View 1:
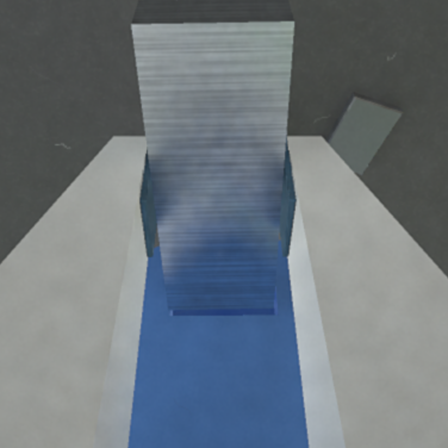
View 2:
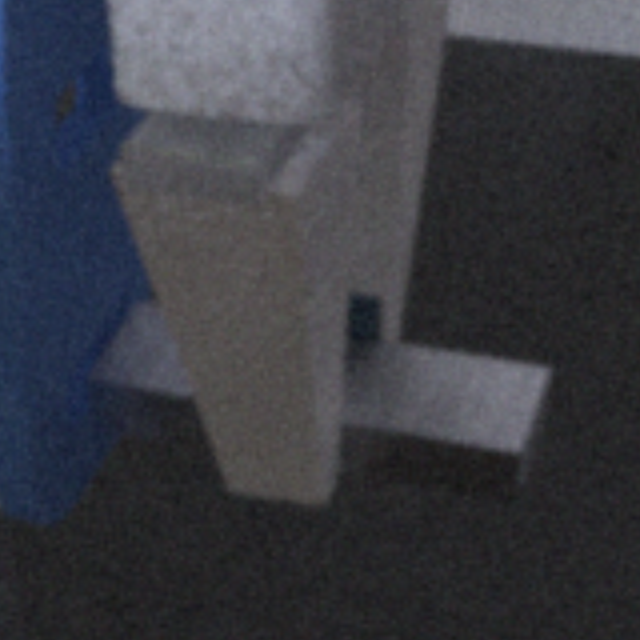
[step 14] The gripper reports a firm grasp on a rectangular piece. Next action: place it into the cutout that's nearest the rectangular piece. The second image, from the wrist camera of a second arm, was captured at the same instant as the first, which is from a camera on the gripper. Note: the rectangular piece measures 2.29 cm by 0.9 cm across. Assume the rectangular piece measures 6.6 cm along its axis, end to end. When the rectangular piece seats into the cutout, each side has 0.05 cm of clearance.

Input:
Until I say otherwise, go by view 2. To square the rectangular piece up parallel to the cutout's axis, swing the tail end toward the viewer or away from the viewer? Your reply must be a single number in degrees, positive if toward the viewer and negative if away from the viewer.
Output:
+1
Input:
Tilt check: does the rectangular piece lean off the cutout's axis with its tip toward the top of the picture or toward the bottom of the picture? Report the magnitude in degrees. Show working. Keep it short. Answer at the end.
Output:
Tip at [114, 364]
50 mm back along its center line: [431, 417]
If it were straight, that would be at [429, 425]
The difference has a component of 8.2 px toward the top of the picture
At about 6.7 px/mm, that's 8.2 / 6.7 = 1.2 mm
Its tail end leans asin(1.2 / 50) = 1° that way, so its tip points toward the bottom of the picture
Answer: 1 degree down
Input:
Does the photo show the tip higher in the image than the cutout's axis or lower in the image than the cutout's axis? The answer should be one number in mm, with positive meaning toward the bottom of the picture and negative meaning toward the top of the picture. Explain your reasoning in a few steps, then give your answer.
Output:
Tip at [114, 364], cutout at [98, 366]
Gap along the axis ≈ 2.3 mm
Pushed straight in, it lands at [100, 361]
Its miss has a component of 5.7 px toward the top of the picture
Scale that way ≈ 6.51 px/mm
Offset = 5.7 / 6.51 = 0.9 mm
Answer: -0.9
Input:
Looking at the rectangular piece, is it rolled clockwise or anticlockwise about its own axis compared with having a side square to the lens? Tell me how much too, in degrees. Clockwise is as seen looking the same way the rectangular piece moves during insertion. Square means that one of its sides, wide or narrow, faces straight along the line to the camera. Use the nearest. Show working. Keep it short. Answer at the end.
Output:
Across its tip, its midline runs from [113, 339] to [115, 388]
Square to the camera, that would run from [119, 335] to [109, 392]
So it's rolled about 35° anticlockwise
Answer: 35 degrees anticlockwise
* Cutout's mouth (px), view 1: [224, 297]
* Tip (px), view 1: [220, 292]
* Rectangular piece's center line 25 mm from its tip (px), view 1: [218, 211]
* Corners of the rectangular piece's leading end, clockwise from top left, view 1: [170, 277], [270, 275], [273, 308], [168, 310]
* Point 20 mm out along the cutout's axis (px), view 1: [224, 234]
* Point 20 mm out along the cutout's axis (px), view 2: [221, 390]
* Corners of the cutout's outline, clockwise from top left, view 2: [125, 300], [127, 354], [69, 435], [66, 380]
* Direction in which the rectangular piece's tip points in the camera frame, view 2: [-0.97, -0.17, 0.17]
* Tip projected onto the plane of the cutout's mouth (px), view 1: [220, 299]
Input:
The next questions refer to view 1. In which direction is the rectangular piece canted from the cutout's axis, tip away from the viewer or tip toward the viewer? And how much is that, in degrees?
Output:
1 degree away
